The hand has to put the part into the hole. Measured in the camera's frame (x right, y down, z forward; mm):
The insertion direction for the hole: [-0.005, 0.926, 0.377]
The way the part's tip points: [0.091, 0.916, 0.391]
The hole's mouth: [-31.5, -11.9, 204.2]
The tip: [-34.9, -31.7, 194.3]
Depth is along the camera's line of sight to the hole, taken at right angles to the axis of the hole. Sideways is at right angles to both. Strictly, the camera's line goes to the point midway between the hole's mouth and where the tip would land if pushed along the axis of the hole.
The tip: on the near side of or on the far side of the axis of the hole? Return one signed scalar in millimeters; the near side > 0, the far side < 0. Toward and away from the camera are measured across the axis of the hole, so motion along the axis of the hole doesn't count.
1.1
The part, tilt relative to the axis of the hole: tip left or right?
right
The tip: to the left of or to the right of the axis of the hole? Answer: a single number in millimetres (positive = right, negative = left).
-3.8
